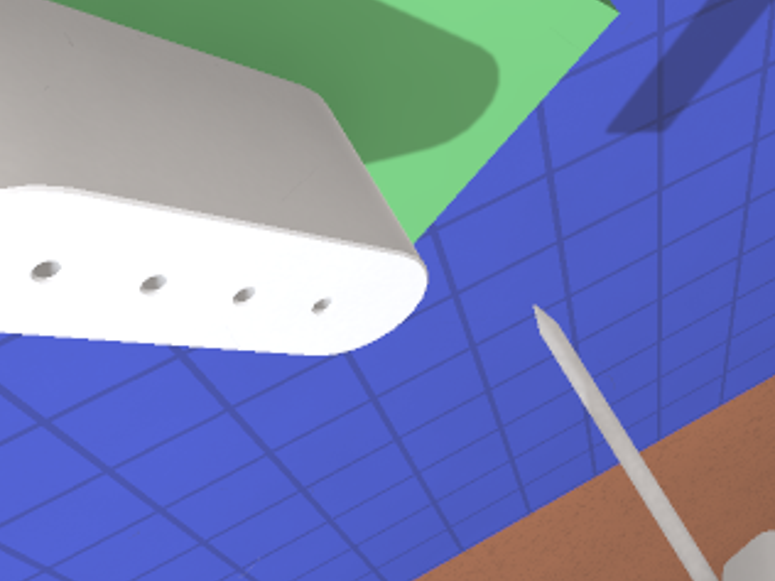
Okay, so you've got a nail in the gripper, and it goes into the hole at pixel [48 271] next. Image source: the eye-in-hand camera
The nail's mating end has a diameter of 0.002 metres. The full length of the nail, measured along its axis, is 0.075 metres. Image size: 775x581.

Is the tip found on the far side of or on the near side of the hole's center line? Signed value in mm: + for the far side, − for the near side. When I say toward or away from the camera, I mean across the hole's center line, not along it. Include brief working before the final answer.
Tip at x=534, y=305, hole at x=48, y=271
Gap along the axis ≈ 18.9 mm
Pushed straight in, it lands at x=449, y=172
Its miss has a component of 78.5 px to the far side
Scale that way ≈ 6.32 px/mm
Offset = 78.5 / 6.32 = 12.4 mm
So: +12.4
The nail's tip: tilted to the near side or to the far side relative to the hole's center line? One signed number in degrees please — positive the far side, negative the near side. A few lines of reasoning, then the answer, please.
If it were straight, the nail would be seen about 63° from end-on
It's seen about 64° from end-on
Its tail end leans 64 - 63 = 1° to the far side, so its tip points to the near side
So: -1
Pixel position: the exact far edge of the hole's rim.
x=54, y=278
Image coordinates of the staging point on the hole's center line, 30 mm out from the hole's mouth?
x=178, y=546
